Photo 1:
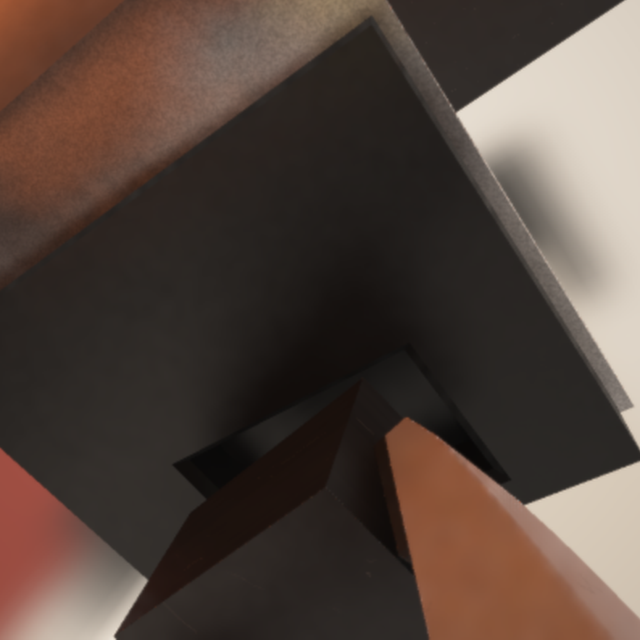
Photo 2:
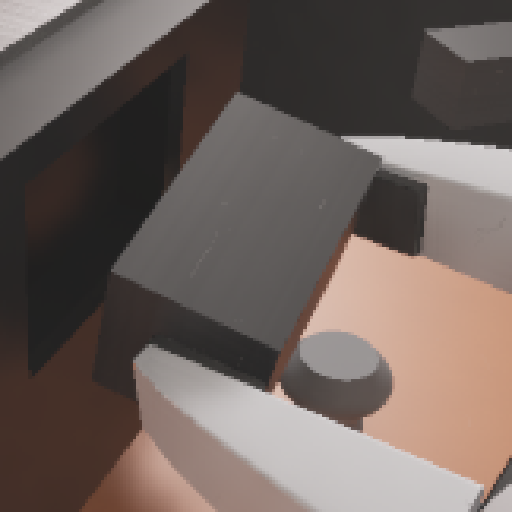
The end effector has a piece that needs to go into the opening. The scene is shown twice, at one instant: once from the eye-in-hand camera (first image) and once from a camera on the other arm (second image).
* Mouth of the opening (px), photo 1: (336, 472)
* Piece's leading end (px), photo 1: (325, 506)
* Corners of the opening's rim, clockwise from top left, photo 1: (186, 467), (405, 357), (495, 476), (281, 563)
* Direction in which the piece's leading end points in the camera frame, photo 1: [0.26, -0.31, 0.92]
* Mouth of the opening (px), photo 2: (112, 208)
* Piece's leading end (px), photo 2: (165, 233)
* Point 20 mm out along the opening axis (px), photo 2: (229, 243)
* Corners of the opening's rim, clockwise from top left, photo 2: (33, 191), (182, 67), (171, 220), (36, 363)
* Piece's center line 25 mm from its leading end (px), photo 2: (310, 301)
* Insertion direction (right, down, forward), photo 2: [-0.91, -0.29, 0.30]
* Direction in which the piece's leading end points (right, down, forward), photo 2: [-0.89, -0.42, 0.14]
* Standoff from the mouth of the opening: 9.1 mm
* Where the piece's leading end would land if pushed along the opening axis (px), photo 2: (113, 217)
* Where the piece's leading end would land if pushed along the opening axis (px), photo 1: (328, 465)
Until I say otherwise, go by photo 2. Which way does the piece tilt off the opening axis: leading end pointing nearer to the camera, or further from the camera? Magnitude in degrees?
Nearer, 9°
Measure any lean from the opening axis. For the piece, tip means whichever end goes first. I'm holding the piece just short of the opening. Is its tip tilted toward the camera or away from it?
Toward the camera.
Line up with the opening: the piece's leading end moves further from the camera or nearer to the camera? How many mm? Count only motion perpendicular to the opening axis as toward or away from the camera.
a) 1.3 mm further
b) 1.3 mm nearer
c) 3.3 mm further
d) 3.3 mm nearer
b
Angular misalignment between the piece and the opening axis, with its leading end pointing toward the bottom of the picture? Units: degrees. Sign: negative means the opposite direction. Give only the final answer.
-8
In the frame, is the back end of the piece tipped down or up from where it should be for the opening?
down
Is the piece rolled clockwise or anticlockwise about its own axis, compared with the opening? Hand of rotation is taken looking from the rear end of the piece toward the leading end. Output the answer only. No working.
Anticlockwise
